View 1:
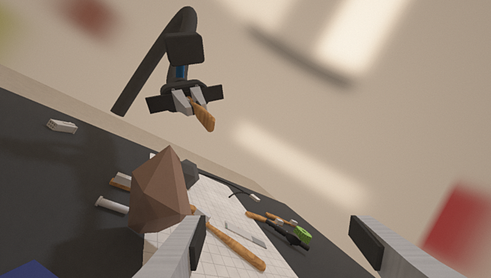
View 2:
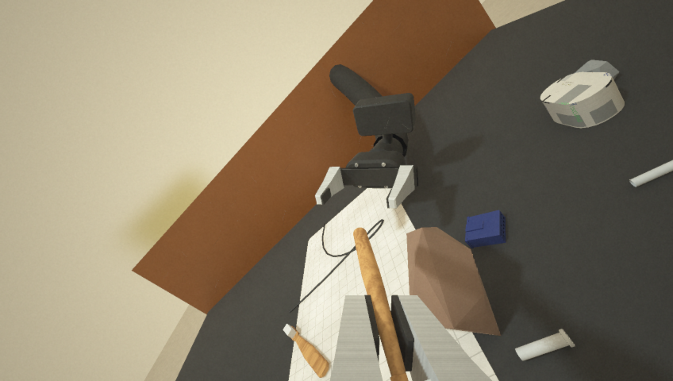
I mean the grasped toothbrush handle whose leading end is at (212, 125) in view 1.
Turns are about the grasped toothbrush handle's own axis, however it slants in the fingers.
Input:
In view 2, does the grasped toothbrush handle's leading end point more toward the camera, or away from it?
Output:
Away

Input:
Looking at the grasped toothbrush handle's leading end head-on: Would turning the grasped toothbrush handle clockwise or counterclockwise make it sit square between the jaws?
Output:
Counterclockwise
